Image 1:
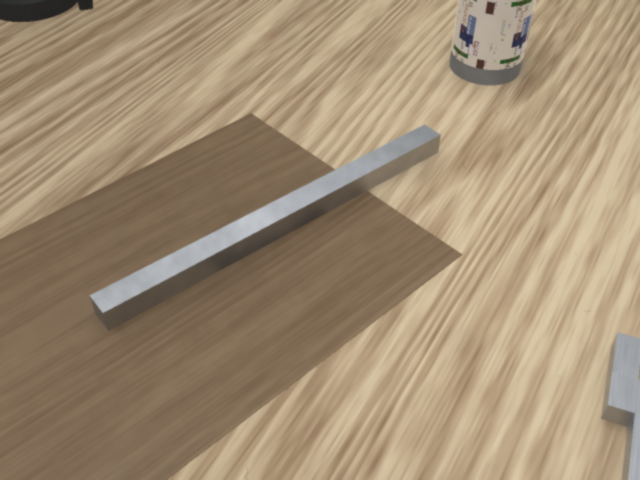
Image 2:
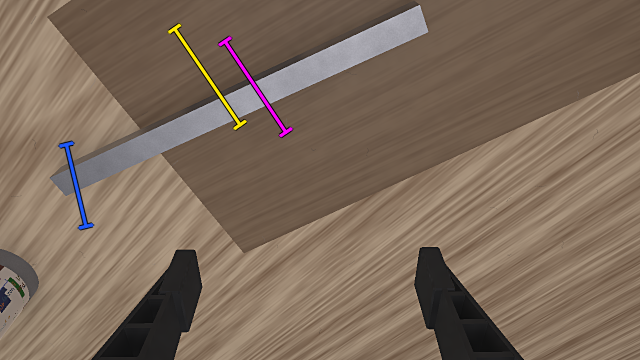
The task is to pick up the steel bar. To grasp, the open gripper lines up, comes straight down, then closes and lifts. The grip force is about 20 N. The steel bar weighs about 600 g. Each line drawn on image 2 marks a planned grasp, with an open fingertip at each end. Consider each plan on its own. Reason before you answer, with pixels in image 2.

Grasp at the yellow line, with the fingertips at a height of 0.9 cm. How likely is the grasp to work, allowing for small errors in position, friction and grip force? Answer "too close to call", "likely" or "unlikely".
Open fingertips: (174, 28) and (240, 124)
Way in: clear.
The fingers overlap it by 0.8 cm from their tips.
Width at the pads: 1.7 cm
Once gripped, the pads press on it head-on.
Weight: about 600 g
Center of mass: (225, 106), 0.1 cm horizontally from the middle of where it's gripped
The pads can hold that.
Answer: likely

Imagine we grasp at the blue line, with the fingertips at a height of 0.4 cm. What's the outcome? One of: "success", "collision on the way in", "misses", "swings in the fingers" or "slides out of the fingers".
Open fingertips: (85, 226) and (66, 144)
Way in: clear.
The fingers overlap it by 1.2 cm from their tips.
Width at the pads: 2.1 cm
Once gripped, the pads press on it about 15° from head-on.
Weight: about 600 g
Center of mass: (225, 106), 13.0 cm horizontally from the middle of where it's gripped
That's more twist than the pads can resist.
Answer: swings in the fingers
